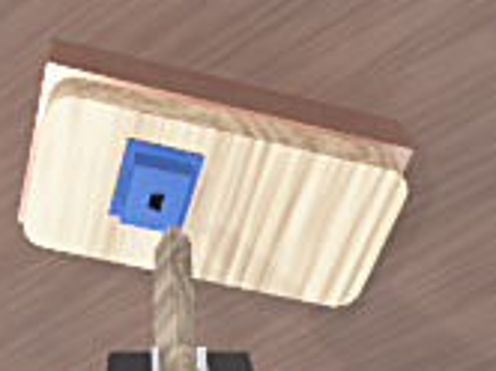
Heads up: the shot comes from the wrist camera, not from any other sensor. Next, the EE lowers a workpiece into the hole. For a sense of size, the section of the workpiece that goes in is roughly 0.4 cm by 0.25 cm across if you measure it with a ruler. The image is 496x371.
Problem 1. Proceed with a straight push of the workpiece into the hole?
Not yet. Twist the workpiece 16° counterclockwise, as seen from its back end. Move the workpiece 2.8 mm left and 3.1 mm toward the camera. Then guide it straight in.
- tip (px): (170,230)
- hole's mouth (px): (155,201)
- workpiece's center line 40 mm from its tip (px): (176,359)
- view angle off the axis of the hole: 30°
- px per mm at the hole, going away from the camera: 4.3
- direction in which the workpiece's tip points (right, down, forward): [0.00, -0.62, 0.78]
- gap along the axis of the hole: 6.5 mm
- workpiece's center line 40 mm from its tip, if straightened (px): (177,358)
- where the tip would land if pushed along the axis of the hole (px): (170,214)
